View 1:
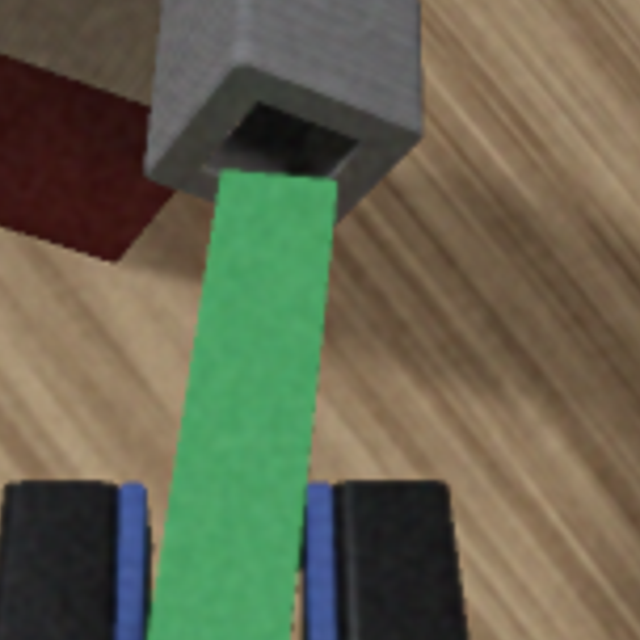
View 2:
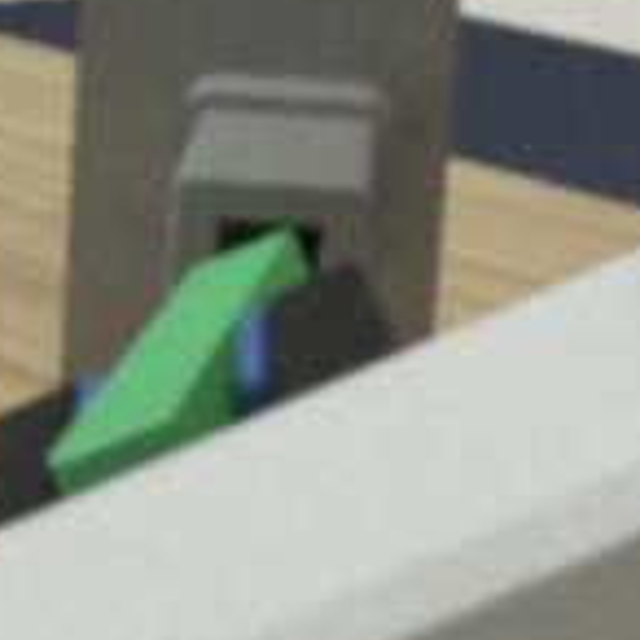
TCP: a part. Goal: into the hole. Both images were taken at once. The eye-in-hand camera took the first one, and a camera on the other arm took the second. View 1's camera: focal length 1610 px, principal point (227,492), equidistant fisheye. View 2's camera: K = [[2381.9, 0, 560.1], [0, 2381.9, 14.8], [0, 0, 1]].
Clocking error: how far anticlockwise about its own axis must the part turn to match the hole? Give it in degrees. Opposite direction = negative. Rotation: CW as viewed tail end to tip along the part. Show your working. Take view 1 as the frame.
Across its tip, its midline runs from (227,204) to (328,214)
Matched to the hole, that would run from (233,189) to (321,228)
So it's rolled about 27° anticlockwise
So: -27
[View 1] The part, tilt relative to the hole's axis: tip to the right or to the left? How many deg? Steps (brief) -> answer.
Tip at (278,209)
30 mm back along its center line: (240,499)
If it were straight, that would be at (265,514)
The difference has a component of 25.0 px to the left
At about 12.87 px/mm, that's 25.0 / 12.87 = 1.9 mm
Its tail end leans asin(1.9 / 30) = 4° that way, so its tip points to the right
So: 4° right
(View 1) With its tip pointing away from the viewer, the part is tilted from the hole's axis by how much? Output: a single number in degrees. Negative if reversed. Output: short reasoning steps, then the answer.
Tip at (278,209)
30 mm back along its center line: (240,499)
If it were straight, that would be at (265,514)
The difference has a component of 12.7 px toward the viewer
At about 5.83 px/mm, that's 12.7 / 5.83 = 2.2 mm
Its tail end leans asin(2.2 / 30) = 4° that way, so its tip points away from the viewer
So: 4
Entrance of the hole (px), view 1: (281,156)
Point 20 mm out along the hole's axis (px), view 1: (273,342)
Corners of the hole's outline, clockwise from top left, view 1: (258,104), (360,144), (303,204), (203,168)
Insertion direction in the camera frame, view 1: [0.05, -0.89, 0.46]
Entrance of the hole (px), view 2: (267,276)
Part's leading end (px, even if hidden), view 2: (263,295)
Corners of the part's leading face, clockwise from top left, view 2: (202,270), (287,235), (325,320), (239,354)
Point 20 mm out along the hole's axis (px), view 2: (254,337)
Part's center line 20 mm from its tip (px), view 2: (229,350)
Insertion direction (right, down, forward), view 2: [-0.06, -0.17, 0.98]
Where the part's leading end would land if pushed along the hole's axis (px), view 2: (267,277)
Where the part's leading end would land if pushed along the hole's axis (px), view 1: (280,157)
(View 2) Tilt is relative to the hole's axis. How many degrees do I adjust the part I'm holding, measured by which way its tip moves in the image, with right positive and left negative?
-5°
